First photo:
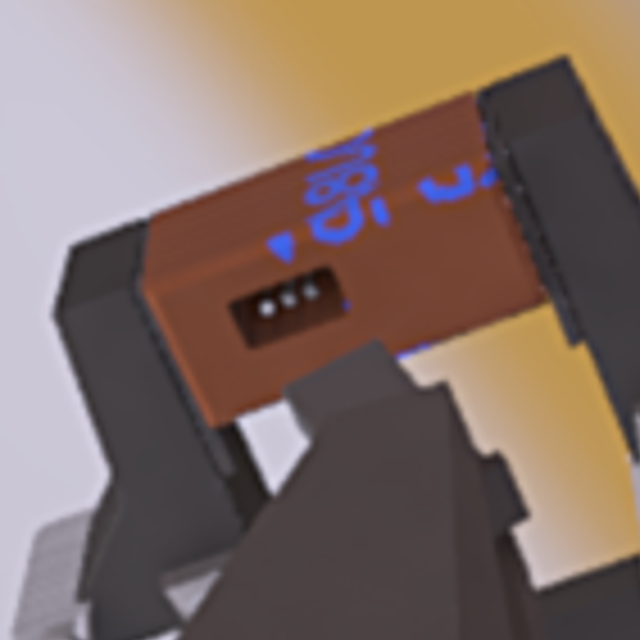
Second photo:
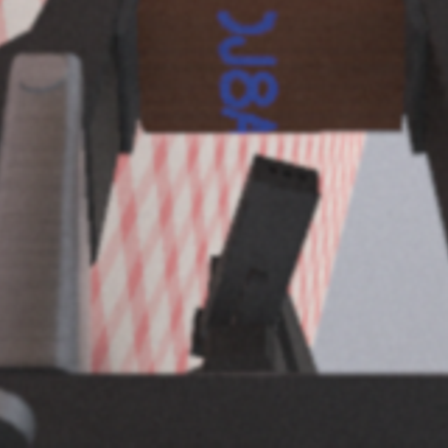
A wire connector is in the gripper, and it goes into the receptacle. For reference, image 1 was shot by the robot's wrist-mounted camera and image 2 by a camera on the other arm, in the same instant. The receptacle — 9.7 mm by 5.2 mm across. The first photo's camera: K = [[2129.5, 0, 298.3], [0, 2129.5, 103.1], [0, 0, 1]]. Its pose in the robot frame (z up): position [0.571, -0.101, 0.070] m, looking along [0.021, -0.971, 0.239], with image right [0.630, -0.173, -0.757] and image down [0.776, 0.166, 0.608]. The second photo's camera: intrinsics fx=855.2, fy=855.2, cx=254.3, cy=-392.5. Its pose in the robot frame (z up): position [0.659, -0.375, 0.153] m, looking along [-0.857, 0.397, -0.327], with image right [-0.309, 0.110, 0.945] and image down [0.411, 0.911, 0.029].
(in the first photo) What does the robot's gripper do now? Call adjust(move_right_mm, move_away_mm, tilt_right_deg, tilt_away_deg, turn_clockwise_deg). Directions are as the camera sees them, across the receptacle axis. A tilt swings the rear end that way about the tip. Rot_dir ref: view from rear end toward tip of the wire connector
adjust(-3.9, -2.3, -16, 6, 0)

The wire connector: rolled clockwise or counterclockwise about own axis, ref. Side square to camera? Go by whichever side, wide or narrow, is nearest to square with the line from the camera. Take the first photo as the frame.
clockwise
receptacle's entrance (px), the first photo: (289, 308)
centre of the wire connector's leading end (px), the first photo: (338, 384)
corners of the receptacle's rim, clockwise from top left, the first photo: (224, 302), (330, 262), (353, 313), (248, 352)
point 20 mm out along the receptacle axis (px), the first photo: (290, 426)
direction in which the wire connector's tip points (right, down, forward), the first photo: [-0.28, -0.23, 0.93]
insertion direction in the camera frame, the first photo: [-0.01, -0.36, 0.93]
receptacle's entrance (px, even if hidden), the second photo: (307, 87)
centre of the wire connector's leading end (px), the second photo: (287, 173)
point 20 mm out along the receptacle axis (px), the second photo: (308, 222)
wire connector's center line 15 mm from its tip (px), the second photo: (254, 269)
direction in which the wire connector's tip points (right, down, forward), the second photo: [0.28, -0.95, -0.16]
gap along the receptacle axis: 9.3 mm
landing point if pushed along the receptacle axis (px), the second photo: (287, 107)
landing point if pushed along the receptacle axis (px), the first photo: (335, 331)

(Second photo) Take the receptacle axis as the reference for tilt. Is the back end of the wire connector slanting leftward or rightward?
It slants leftward.

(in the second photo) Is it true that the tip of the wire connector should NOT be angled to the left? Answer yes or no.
no
